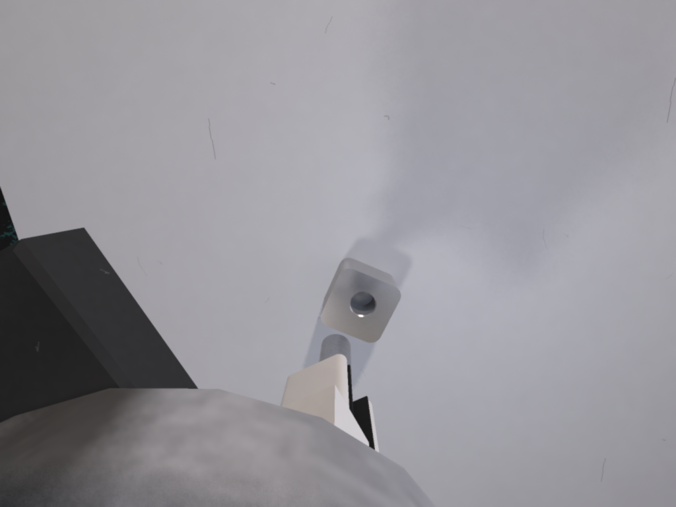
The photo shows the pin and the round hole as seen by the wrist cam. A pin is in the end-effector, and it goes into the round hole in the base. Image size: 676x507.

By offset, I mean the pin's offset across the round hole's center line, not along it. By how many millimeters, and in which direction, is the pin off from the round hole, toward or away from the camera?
5 mm away from the camera
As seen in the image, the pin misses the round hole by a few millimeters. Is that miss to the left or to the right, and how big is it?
To the left, 12 mm
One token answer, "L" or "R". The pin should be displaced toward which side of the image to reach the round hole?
R
